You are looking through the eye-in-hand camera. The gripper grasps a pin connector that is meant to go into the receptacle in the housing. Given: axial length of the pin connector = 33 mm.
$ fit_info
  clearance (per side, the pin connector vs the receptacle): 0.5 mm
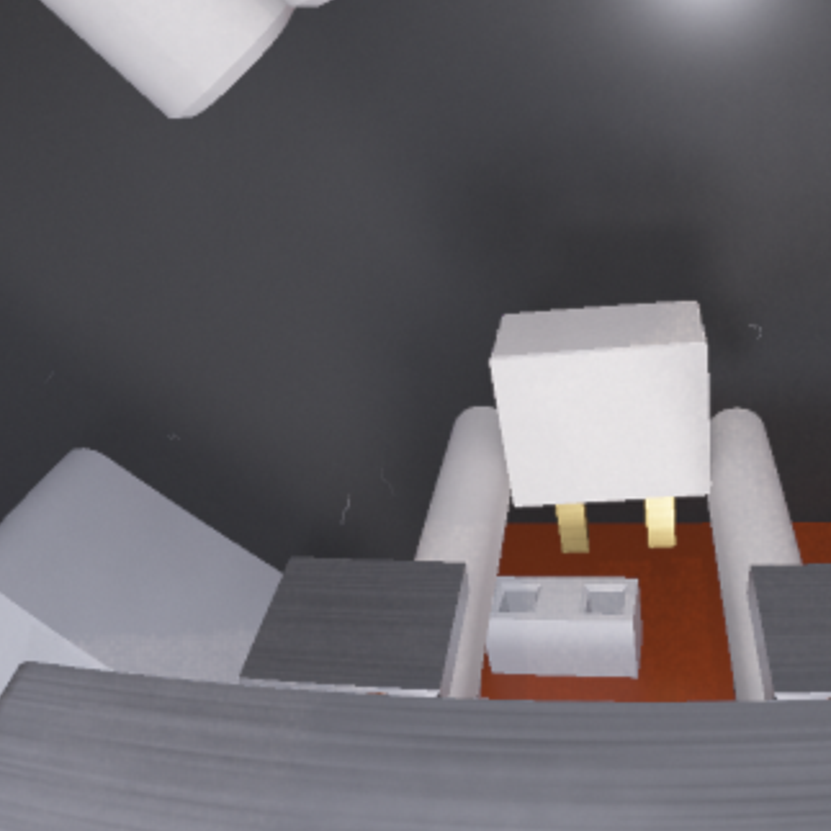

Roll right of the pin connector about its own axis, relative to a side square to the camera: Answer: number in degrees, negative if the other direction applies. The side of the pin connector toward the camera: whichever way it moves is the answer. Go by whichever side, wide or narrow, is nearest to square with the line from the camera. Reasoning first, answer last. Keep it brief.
Across its tip, its midline runs from (563,544) to (674,537)
Square to the camera, that would run from (563,546) to (674,536)
So it's rolled about 3° left
=> -3
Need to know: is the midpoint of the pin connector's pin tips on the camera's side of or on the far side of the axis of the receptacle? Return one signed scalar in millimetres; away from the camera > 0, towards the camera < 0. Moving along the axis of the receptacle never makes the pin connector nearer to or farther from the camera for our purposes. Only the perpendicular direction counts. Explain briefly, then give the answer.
Tip at (618,541), receptacle at (559,598)
Gap along the axis ≈ 3.4 mm
Pushed straight in, it lands at (620,560)
Its miss has a component of 30.9 px away from the camera
Scale that way ≈ 4.61 px/mm
Offset = 30.9 / 4.61 = 6.7 mm
=> 6.7
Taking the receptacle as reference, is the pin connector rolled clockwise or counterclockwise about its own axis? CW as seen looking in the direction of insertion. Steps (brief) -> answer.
Across its tip, its midline runs from (563,544) to (674,537)
Matched to the receptacle, that would run from (564,541) to (674,541)
So it's rolled about 6° counterclockwise
=> Counterclockwise
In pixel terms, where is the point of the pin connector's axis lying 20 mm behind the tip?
(607,418)
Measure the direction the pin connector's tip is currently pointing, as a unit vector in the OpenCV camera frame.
[0.09, 0.84, 0.54]
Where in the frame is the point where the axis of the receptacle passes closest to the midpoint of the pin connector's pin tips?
(556,579)
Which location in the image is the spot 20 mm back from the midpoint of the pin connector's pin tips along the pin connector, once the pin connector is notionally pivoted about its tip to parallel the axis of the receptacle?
(607,417)
